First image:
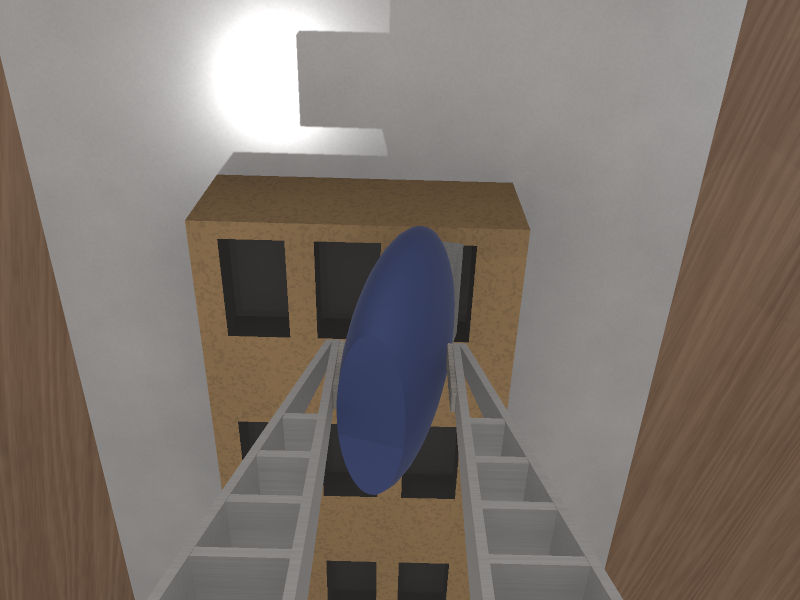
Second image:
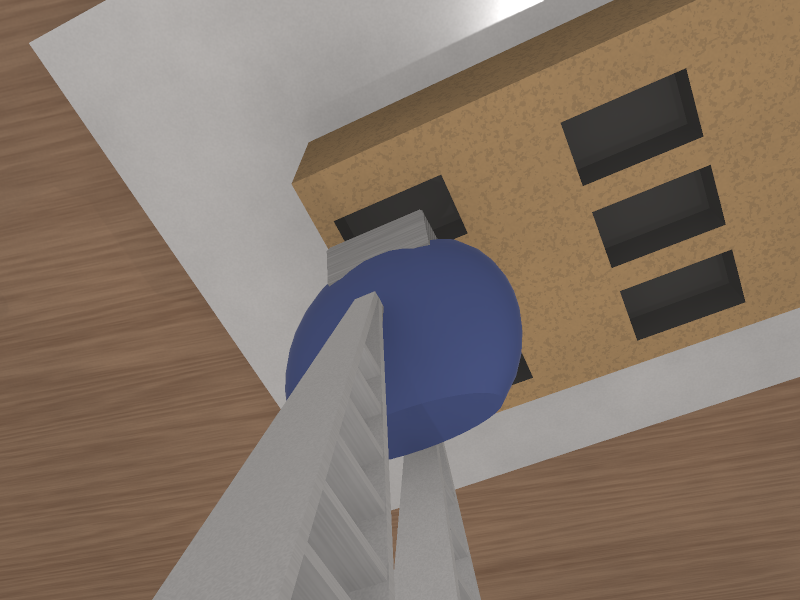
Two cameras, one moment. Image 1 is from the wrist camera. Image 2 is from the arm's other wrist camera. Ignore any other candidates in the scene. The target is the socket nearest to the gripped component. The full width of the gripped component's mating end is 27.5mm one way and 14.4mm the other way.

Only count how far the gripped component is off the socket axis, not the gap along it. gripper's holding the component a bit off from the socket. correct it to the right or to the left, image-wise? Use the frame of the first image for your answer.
to the right
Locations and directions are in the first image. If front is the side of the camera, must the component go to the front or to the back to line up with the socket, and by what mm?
To the back, 5.8 mm.
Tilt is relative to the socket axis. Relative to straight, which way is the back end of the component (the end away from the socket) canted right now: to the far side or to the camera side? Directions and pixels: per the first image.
Camera side
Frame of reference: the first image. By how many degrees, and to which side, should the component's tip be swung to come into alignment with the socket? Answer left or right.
14 degrees, left
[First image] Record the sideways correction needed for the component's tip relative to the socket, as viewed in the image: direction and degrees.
Left, 14°
